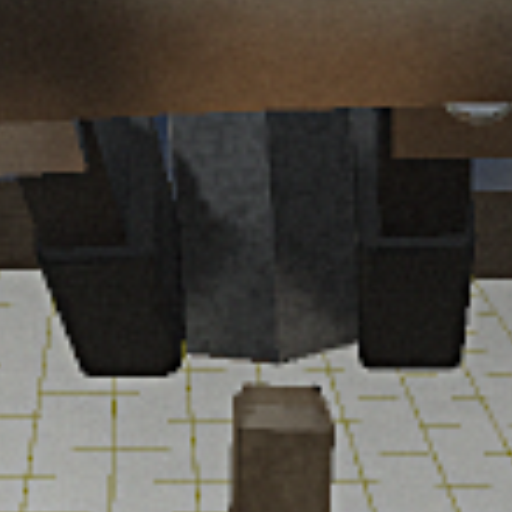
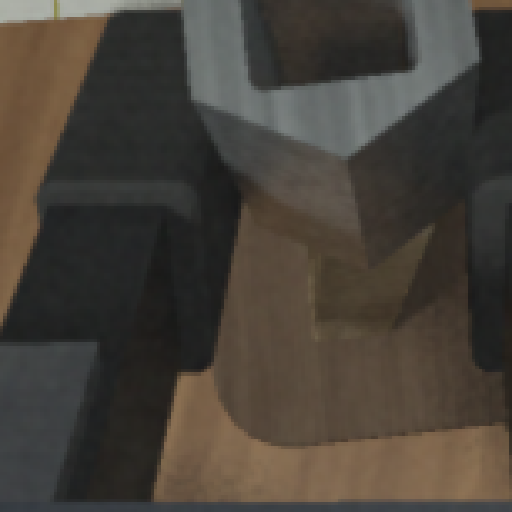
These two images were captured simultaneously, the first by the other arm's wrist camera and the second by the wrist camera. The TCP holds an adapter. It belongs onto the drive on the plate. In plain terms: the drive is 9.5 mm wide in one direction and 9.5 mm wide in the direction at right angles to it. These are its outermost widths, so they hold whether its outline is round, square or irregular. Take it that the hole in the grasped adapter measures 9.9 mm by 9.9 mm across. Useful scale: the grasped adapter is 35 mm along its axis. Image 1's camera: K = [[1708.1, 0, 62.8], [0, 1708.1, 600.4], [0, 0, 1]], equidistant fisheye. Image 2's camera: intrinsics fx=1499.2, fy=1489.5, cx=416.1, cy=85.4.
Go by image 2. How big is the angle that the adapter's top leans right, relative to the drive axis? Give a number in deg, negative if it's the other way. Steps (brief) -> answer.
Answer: Leading end at (354,155)
30 mm back along its center line: (330,28)
If it were straight, that would be at (372,28)
The difference has a component of 41.5 px left
At about 16.43 px/mm, that's 41.5 / 16.43 = 2.5 mm
Its top leans asin(2.5 / 30) = 5° that way, so its leading end points right
Final answer: -5

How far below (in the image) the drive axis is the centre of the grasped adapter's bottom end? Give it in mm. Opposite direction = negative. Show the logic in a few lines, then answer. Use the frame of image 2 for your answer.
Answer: Leading end at (354,155), drive at (372,181)
Gap along the axis ≈ 6.0 mm
Pushed straight on, it lands at (351,174)
Its miss has a component of 6.5 px toward the top of the picture
Scale that way ≈ 11.52 px/mm
Offset = 6.5 / 11.52 = 0.6 mm
Final answer: -0.6

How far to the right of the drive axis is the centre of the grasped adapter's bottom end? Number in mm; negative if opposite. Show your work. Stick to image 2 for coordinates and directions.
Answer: Leading end at (354,155), drive at (372,181)
Gap along the axis ≈ 6.0 mm
Pushed straight on, it lands at (351,174)
Its miss has a component of 21.2 px left
Scale that way ≈ 11.94 px/mm
Offset = 21.2 / 11.94 = 1.8 mm
Final answer: -1.8

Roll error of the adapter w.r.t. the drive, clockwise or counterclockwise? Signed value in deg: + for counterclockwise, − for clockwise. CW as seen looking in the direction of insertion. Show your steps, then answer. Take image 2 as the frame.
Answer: Across its leading end, its midline runs from (251,169) to (456,141)
Matched to the drive, that would run from (251,167) to (457,143)
So it's rolled about 1° counterclockwise
Final answer: 1
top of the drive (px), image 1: (284,395)
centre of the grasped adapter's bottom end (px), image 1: (268,334)
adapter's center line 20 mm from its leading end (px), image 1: (258,134)
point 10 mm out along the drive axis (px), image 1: (288,298)
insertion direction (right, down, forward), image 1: [0.00, 0.89, 0.46]
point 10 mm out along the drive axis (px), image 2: (379,149)
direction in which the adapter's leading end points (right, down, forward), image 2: [0.01, 0.30, 0.95]
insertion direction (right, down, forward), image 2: [-0.08, 0.30, 0.95]
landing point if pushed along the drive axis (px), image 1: (266,392)

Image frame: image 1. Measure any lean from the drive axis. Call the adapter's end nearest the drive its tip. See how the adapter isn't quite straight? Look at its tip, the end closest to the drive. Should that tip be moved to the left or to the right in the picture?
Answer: Left
